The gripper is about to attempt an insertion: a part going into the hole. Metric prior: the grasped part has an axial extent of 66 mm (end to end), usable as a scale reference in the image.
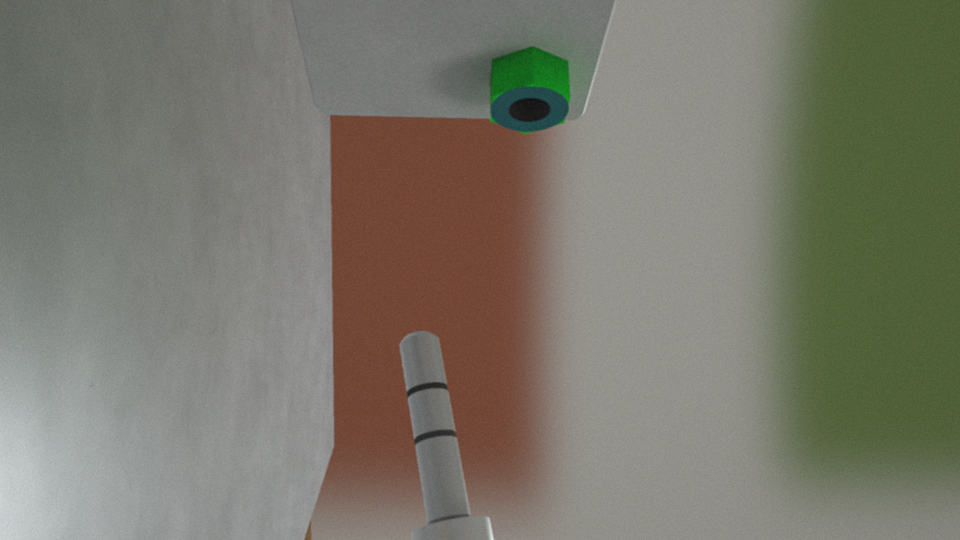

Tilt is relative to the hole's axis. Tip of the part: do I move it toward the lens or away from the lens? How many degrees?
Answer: Toward the lens, 3°

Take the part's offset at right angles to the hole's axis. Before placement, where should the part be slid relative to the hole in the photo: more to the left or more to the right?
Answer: It should be slid more to the right.

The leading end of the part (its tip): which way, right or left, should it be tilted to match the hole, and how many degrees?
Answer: Right, 10°

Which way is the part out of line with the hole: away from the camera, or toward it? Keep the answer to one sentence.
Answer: It is out of line away from the camera.

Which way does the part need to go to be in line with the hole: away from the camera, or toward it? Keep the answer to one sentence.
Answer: It needs to go toward the camera.

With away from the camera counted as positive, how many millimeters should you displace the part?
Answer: -10.6 mm
